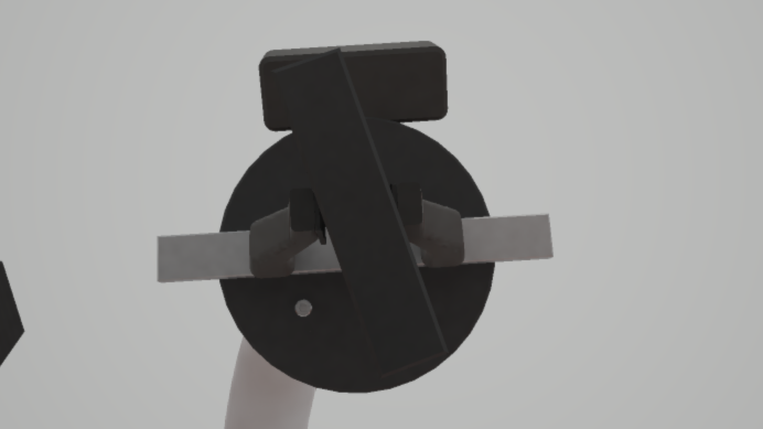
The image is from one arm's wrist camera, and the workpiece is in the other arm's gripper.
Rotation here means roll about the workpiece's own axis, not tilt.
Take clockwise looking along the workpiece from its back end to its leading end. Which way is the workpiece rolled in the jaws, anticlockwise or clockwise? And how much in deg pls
16.5° clockwise

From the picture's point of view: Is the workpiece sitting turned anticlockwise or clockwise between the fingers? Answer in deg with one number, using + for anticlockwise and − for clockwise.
16.5

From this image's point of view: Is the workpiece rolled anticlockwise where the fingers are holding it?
Yes
